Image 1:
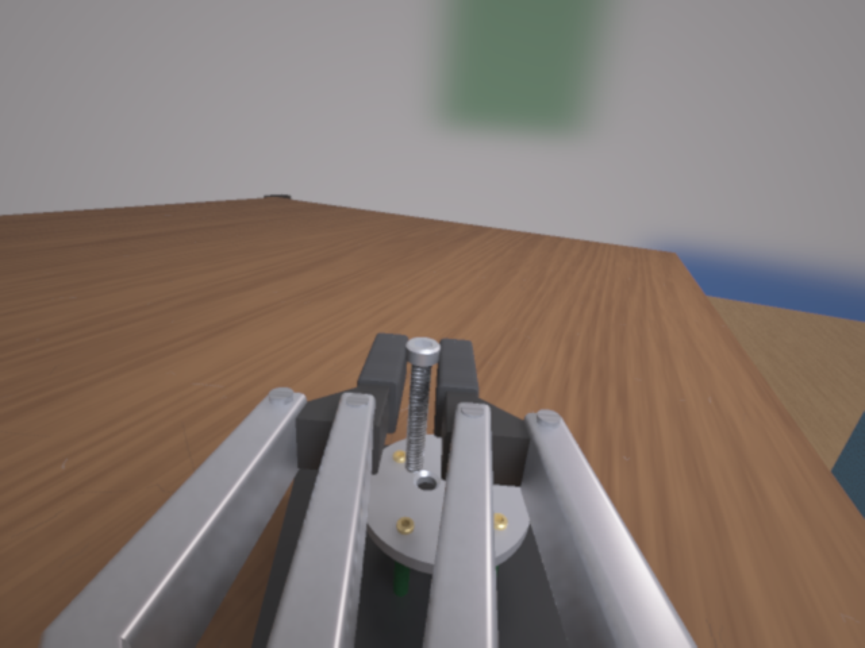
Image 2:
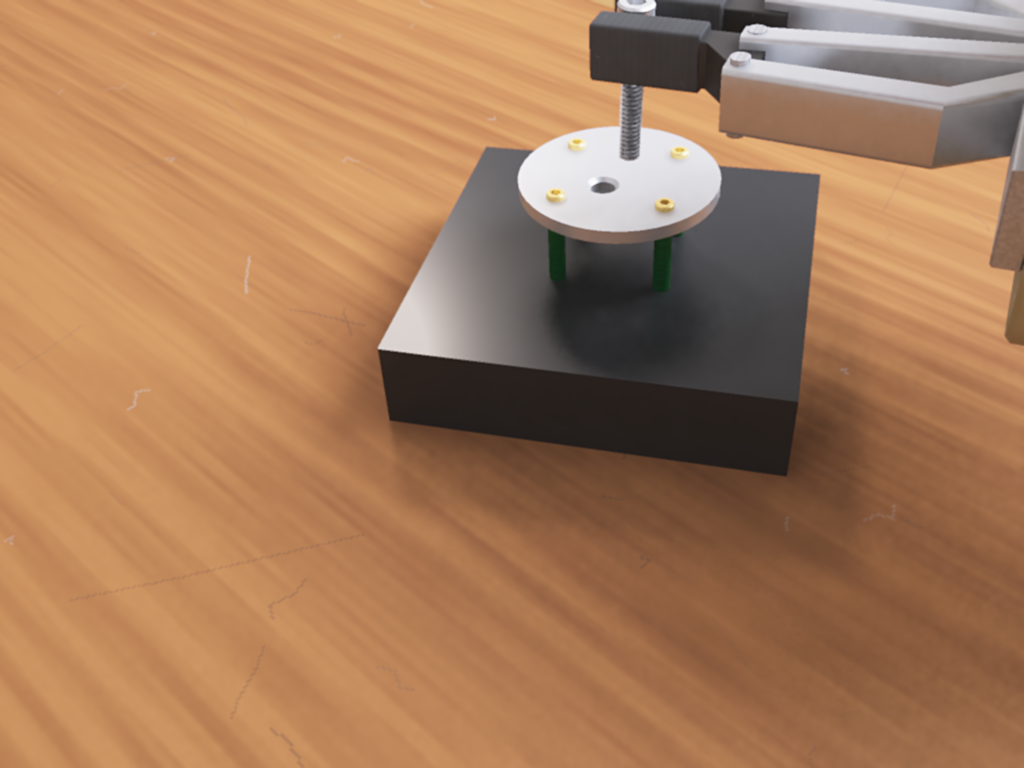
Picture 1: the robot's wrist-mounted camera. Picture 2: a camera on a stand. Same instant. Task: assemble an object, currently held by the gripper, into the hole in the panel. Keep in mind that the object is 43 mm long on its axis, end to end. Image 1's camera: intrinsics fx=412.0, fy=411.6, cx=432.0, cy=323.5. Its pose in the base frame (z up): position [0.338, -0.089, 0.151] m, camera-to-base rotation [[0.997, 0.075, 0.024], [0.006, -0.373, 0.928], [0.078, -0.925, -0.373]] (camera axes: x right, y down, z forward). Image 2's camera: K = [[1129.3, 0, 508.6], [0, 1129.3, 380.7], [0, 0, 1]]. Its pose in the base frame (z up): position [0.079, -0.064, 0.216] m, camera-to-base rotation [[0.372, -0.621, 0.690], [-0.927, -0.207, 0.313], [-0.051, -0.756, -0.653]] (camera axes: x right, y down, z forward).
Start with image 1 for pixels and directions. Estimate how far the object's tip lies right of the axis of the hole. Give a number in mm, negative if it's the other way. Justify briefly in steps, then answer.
Leading end at [413, 467], hole at [426, 480]
Gap along the axis ≈ 13.4 mm
Pushed straight in, it lands at [411, 499]
Its miss has a component of 13.9 px left
Scale that way ≈ 2.99 px/mm
Offset = 13.9 / 2.99 = 4.6 mm
So: -4.6
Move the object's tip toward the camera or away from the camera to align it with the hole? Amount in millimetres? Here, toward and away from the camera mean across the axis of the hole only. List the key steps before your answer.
Image 1: leading end at [413, 467], hole at [426, 480]
Image 2: leading end at [629, 156], hole at [602, 185]
Let g be the gap along the axis, d the offset away from image 1's camera, and s the offset to the right in image 1
s ≈ -4.7 mm
In image 1 it looks 3.5 mm out along the axis: 0.73 g + 0.68 d + 0.01 s = 3.5
In image 2 it looks 7.0 mm across the axis (right is positive): -0.94 d + 0.34 s = 7.0
Solving: g = 13.4 mm, d = -9.1 mm
So: away, 9.1 mm
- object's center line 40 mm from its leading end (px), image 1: [422, 353]
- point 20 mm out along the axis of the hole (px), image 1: [431, 432]
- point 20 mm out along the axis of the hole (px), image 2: [603, 121]
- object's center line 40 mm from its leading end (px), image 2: [636, 13]
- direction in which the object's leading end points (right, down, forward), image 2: [0.03, 0.75, 0.66]
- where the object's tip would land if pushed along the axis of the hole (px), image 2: [628, 198]
